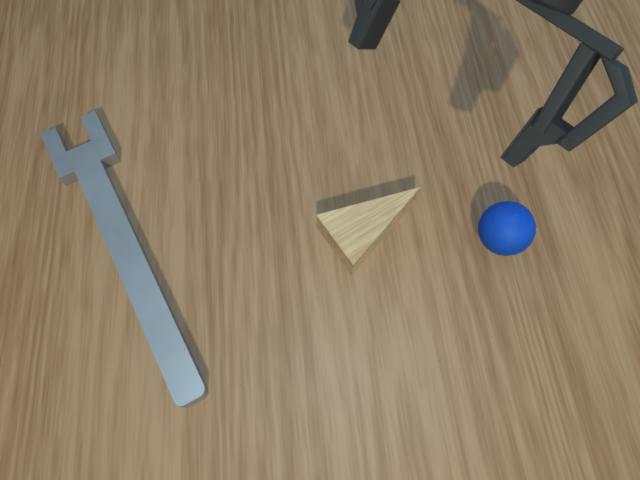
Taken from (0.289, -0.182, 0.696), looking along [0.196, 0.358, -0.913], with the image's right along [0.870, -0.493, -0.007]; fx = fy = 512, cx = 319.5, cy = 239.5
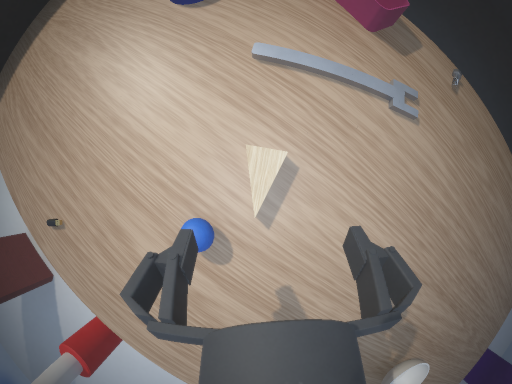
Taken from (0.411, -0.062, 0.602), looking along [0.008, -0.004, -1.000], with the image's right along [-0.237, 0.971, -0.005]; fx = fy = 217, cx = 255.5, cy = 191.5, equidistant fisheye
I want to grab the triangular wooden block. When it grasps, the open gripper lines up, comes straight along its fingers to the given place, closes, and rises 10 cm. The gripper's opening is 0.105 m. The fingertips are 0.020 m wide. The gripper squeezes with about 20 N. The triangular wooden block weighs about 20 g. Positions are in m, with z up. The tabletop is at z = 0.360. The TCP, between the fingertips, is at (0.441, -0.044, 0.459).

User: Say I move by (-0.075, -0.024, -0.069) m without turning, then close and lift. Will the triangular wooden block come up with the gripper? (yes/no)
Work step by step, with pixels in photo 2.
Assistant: Open fingertips: (210, 146) and (314, 145)
Their height above the table: 0.030 m
Way in: clear.
Between the pads: nothing. They close 0.005 m short of it.
Answer: no

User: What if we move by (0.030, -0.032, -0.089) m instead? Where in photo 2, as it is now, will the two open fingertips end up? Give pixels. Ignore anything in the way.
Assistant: (185, 239) and (279, 240)

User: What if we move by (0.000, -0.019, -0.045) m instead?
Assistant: (189, 222) and (307, 221)
